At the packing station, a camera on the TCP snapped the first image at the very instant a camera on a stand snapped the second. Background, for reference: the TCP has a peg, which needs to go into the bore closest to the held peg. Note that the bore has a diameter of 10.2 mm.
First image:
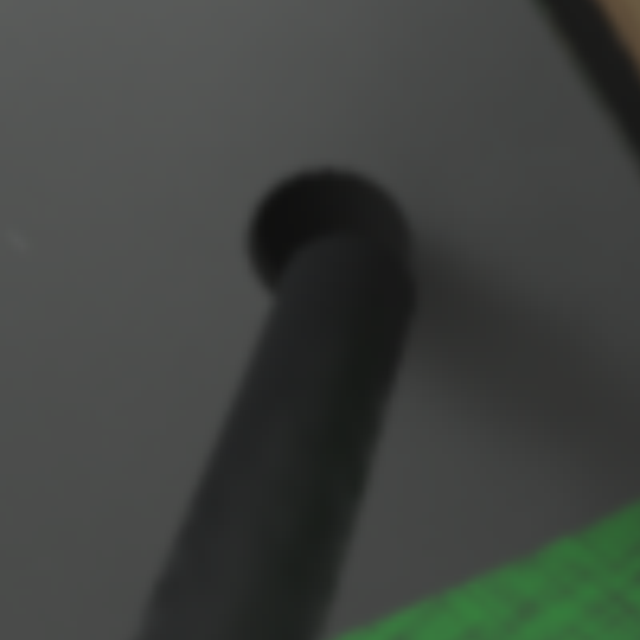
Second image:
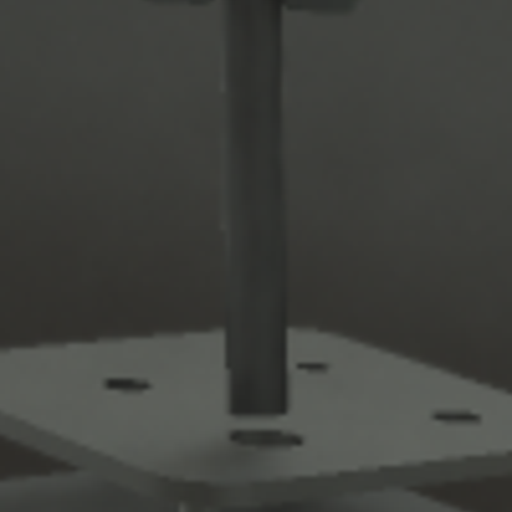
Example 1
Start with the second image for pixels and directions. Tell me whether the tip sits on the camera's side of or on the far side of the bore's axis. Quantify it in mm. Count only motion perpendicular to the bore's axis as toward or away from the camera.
Camera's side, 1.9 mm
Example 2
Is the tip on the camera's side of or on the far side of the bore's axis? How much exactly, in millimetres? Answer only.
Camera's side, 1.9 mm
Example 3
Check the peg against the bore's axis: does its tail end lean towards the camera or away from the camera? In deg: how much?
0 degrees
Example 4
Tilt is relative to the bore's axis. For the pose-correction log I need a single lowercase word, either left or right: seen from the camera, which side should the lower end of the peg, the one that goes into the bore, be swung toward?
left
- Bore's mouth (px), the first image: (329, 245)
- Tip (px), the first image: (348, 294)
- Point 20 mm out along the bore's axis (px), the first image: (269, 385)
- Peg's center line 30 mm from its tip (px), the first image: (248, 586)
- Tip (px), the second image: (257, 411)
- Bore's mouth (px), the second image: (265, 438)
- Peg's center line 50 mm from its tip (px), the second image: (251, 31)
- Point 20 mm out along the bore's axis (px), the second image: (275, 289)
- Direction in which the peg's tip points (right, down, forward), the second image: [0.01, 0.98, 0.20]
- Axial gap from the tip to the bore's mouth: 4.0 mm
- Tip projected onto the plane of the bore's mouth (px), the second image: (255, 441)
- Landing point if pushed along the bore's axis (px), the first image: (358, 268)
